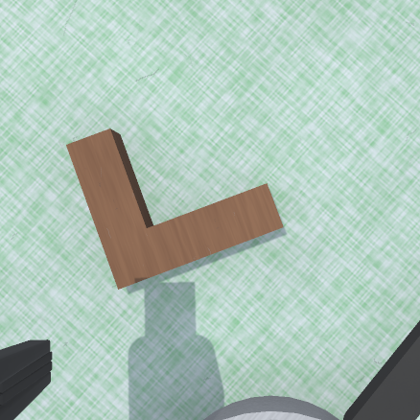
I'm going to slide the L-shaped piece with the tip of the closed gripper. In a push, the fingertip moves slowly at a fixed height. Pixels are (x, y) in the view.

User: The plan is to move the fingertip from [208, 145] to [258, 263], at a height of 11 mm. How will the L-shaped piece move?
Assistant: It slides, and turns clockwise by about 35° (seen from above).
